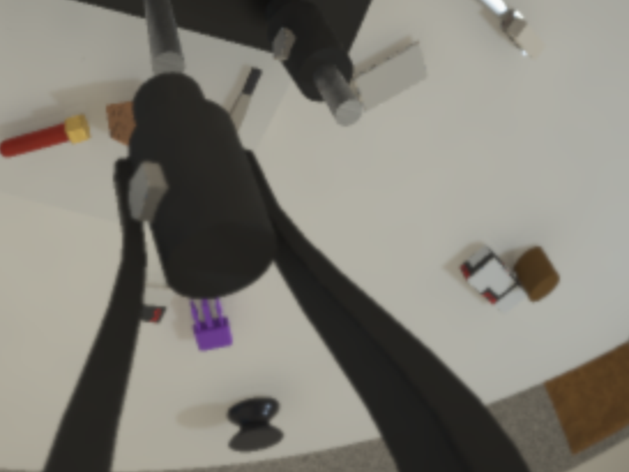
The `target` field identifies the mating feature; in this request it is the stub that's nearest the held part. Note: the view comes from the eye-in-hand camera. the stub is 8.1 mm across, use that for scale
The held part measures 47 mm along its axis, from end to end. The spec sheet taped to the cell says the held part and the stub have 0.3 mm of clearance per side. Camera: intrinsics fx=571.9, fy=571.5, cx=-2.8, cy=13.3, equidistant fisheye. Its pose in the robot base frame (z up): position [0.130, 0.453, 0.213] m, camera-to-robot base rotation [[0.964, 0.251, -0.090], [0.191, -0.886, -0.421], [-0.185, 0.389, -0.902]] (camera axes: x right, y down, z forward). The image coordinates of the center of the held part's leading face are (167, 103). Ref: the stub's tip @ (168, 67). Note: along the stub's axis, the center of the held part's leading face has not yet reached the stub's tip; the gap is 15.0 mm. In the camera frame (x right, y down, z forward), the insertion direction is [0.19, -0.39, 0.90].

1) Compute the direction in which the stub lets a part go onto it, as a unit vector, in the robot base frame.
[0.00, 0.00, -1.00]

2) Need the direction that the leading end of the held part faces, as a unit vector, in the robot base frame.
[-0.12, -0.03, -0.99]

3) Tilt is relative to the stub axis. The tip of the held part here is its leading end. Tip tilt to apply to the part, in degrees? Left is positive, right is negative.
-6.9°

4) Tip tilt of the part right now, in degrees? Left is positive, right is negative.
+6.9°

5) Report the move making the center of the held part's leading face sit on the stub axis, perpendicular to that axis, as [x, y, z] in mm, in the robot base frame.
[1.1, 1.2, 0.0]

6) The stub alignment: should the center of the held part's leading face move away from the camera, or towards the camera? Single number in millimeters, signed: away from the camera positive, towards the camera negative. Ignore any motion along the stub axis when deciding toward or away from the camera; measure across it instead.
-1

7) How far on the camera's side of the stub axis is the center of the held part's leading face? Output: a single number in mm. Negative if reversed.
-1
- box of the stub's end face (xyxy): [152, 52, 185, 81]
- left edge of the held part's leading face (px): (132, 111)
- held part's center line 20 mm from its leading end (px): (187, 159)
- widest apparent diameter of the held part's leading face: 73 px
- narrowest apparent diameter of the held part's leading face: 59 px
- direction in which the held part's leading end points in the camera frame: [0.06, -0.39, 0.92]
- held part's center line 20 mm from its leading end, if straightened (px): (174, 159)
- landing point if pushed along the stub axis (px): (162, 70)
